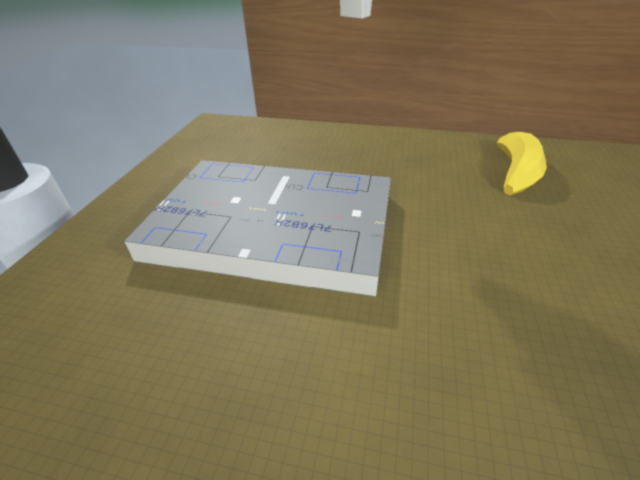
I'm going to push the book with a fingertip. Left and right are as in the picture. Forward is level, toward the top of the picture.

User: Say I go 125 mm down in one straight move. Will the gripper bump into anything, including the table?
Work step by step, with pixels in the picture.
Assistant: Path of the gripper's tip: [355, 15] to [350, 139]
Height above the table: 160 mm to 35 mm
Nothing is in the way.
Answer: No.
